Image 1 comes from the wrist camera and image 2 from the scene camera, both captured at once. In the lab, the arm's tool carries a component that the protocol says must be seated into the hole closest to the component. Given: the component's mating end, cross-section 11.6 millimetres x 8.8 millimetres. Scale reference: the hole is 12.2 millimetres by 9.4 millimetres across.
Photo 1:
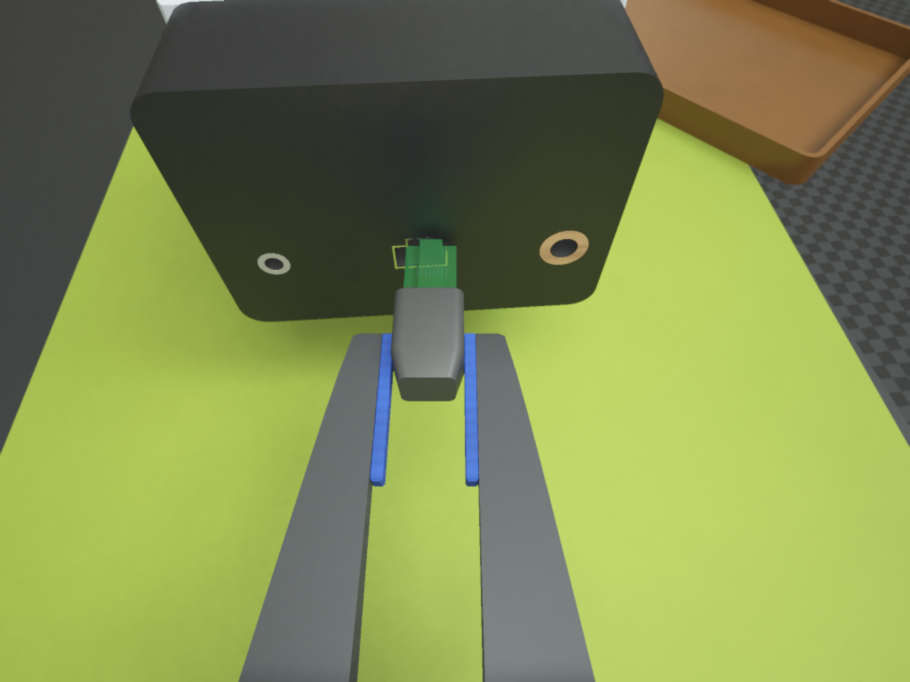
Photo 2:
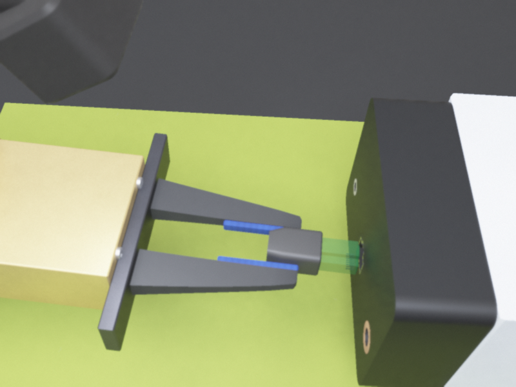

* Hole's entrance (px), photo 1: (420, 256)
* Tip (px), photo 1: (431, 254)
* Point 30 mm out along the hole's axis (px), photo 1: (425, 361)
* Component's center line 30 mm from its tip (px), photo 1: (428, 362)
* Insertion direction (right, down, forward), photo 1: [-0.07, -0.84, 0.54]
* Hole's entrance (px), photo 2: (360, 255)
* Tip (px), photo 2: (357, 258)
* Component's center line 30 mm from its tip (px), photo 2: (283, 249)
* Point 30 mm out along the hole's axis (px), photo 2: (287, 251)
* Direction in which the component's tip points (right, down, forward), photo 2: [0.99, 0.11, -0.03]
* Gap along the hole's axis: 1.9 mm
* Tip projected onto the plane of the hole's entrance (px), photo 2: (361, 258)
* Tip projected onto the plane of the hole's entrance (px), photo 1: (431, 248)

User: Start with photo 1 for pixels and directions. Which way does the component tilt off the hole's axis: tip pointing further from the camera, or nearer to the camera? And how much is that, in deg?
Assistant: 0°

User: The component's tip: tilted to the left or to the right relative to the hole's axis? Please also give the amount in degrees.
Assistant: Right, 4°

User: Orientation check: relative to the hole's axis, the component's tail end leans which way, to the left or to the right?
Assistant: Left

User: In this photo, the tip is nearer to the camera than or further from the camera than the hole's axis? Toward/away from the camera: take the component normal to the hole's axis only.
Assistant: Nearer

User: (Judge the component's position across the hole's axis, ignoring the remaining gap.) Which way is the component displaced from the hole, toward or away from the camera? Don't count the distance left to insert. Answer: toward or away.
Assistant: toward

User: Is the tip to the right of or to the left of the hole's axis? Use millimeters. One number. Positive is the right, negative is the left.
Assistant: 2.7

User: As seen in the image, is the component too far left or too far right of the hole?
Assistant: Too far right
